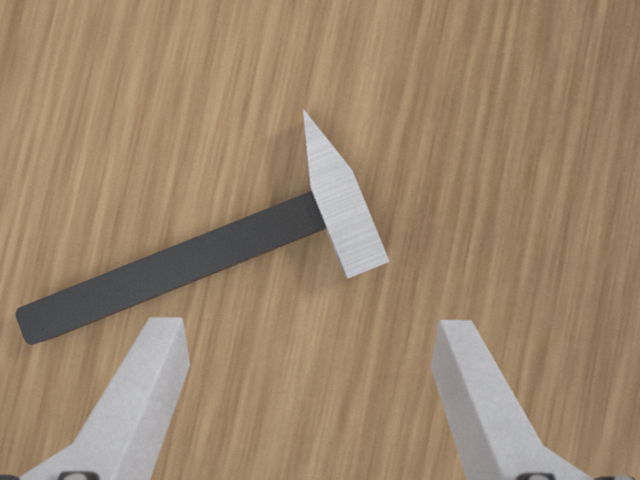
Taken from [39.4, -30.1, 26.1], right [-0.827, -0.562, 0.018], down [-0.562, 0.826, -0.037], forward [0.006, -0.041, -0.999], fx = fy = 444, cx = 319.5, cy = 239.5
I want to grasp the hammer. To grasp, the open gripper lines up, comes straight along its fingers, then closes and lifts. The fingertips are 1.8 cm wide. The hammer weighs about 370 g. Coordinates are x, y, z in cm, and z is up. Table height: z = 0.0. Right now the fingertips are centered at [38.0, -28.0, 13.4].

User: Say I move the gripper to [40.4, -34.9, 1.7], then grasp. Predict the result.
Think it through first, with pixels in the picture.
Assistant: Open fingertips: [283, 173] and [409, 175]
Their height above the table: 1.7 cm
Way in: clear.
The fingers overlap it by 1.3 cm from their tips.
Width at the pads: 2.7 cm
Once gripped, the pads press on it about 10° from head-on.
Weight: about 370 g
Center of mass: [322, 213]
The pads can hold that.
Answer: It's held firmly, and lifts cleanly.
